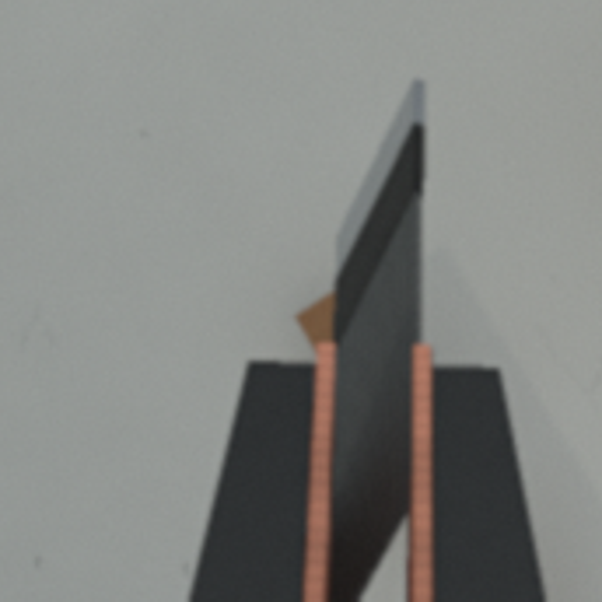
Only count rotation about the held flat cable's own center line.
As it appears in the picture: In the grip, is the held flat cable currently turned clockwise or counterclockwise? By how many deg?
clockwise, 19.2 deg
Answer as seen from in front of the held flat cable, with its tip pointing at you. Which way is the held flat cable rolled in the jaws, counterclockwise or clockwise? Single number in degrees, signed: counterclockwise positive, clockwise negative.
19.2
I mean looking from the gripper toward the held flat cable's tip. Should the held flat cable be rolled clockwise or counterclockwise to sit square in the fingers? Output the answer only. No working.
counterclockwise
